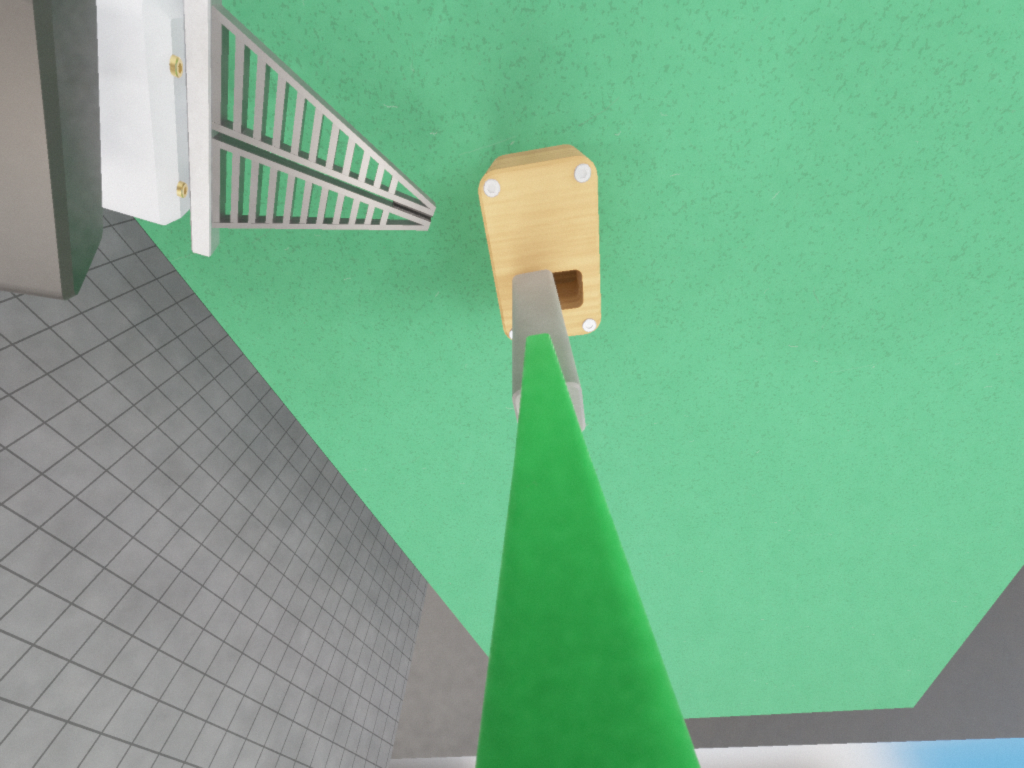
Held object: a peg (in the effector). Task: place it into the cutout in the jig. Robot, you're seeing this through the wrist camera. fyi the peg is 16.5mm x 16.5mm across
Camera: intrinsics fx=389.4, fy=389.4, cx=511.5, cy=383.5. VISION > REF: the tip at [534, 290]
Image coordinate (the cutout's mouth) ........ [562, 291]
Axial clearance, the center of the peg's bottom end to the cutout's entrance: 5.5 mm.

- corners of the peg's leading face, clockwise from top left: [512, 276], [550, 269], [554, 304], [519, 310]
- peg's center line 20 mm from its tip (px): [536, 311]
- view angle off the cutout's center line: 22°
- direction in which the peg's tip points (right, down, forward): [0.00, -0.57, 0.82]
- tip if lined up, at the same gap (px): [563, 296]
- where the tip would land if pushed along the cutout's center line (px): [534, 285]

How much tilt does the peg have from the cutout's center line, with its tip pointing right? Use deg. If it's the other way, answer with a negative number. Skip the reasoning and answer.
-2

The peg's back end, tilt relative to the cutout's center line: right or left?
right

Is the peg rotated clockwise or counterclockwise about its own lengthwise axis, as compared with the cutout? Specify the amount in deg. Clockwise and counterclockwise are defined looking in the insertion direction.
2° counterclockwise

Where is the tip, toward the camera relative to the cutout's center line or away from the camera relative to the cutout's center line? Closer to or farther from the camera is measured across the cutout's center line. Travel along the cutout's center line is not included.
toward

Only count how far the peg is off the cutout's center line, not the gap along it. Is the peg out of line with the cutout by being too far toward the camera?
Yes

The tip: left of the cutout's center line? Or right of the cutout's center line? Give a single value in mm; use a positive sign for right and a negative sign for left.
-11.7

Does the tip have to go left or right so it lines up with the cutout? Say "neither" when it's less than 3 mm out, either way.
right
